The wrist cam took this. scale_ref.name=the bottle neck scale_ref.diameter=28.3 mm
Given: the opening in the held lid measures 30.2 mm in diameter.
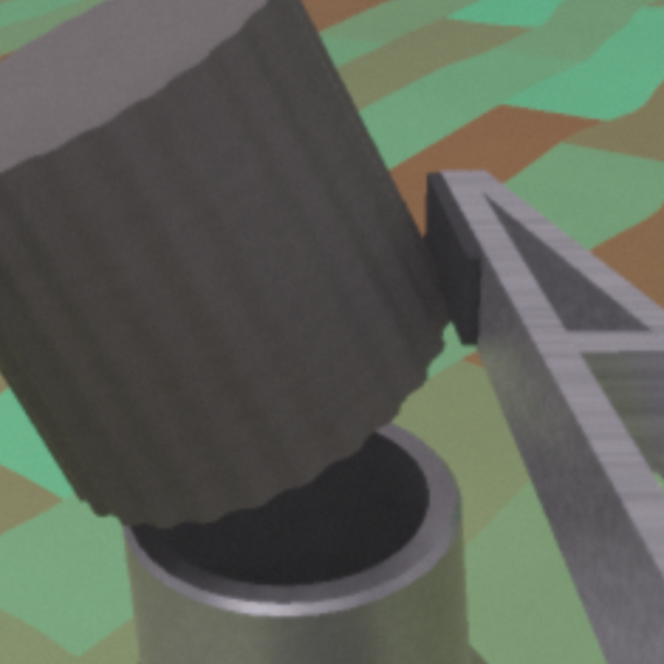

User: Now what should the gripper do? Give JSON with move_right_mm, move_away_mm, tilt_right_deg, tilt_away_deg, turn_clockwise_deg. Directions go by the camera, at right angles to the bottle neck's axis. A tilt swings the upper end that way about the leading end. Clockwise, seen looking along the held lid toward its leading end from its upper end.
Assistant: {"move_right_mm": 1.9, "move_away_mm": -1.8, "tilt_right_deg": 21, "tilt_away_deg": 1, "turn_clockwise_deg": 0}
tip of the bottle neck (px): (287, 492)
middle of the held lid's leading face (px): (253, 372)
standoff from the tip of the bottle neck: 10 mm
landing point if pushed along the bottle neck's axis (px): (264, 480)
